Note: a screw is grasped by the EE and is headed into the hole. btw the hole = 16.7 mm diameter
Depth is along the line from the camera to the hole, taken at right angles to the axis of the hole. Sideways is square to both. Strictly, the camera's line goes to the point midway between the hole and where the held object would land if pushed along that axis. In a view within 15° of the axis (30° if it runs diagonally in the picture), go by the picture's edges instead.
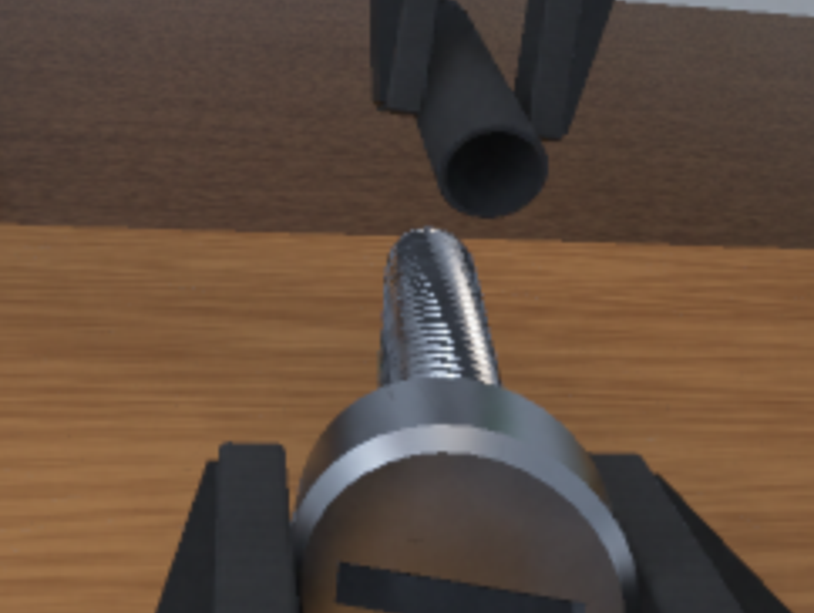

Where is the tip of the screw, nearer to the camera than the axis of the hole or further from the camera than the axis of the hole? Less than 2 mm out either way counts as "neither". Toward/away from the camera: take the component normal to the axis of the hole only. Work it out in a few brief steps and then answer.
Leading end at (429, 269), hole at (493, 173)
Gap along the axis ≈ 3.6 mm
Pushed straight in, it lands at (425, 256)
Its miss has a component of 59.5 px further from the camera
Scale that way ≈ 4.64 px/mm
Offset = 59.5 / 4.64 = 12.8 mm
=> further

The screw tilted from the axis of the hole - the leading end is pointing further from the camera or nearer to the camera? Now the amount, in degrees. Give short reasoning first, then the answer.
Leading end at (429, 269)
50 mm back along its center line: (440, 395)
If it were straight, that would be at (498, 508)
The difference has a component of 103.4 px nearer to the camera
At about 5.73 px/mm, that's 103.4 / 5.73 = 18.0 mm
Its back end leans asin(18.0 / 50) = 21° that way, so its leading end points further from the camera
=> further, 21°

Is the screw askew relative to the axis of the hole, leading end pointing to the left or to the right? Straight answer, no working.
right
